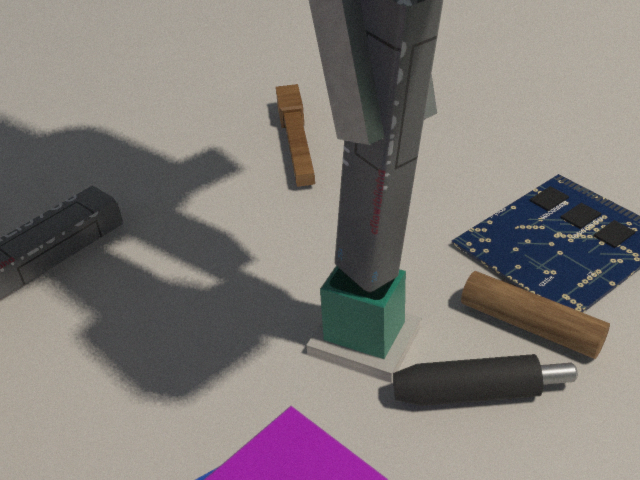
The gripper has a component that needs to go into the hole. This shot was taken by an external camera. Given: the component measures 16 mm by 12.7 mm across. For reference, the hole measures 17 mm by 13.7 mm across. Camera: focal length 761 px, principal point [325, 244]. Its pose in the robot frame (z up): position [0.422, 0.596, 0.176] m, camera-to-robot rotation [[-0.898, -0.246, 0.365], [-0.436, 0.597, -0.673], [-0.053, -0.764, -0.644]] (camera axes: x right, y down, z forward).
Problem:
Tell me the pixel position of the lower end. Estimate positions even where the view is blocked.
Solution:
[366, 269]

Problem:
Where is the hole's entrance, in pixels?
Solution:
[363, 278]

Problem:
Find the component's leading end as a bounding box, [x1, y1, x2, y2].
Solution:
[335, 247, 397, 292]

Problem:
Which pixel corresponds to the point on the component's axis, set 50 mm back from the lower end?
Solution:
[383, 124]

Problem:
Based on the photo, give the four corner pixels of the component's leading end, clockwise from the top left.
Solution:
[335, 263], [363, 247], [397, 275], [368, 292]

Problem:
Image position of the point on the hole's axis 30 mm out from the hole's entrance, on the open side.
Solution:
[360, 195]

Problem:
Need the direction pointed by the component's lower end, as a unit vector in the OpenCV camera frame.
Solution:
[-0.05, 0.73, 0.68]

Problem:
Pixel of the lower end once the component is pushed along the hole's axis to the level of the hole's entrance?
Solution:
[366, 276]

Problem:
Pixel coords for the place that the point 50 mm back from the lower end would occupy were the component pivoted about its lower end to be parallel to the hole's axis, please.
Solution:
[362, 118]

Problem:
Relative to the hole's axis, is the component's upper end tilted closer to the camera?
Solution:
Yes

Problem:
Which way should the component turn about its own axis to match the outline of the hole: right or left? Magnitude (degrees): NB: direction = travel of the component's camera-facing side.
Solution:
Right, 24°

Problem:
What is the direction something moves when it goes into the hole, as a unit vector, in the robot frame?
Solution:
[0.00, 0.00, -1.00]

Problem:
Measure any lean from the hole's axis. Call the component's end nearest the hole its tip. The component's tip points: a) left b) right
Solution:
a

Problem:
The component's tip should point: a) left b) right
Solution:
b

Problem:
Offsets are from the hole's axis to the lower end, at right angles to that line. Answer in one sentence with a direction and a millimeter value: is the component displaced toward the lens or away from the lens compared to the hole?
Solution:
It is displaced 0.9 mm away from the lens.
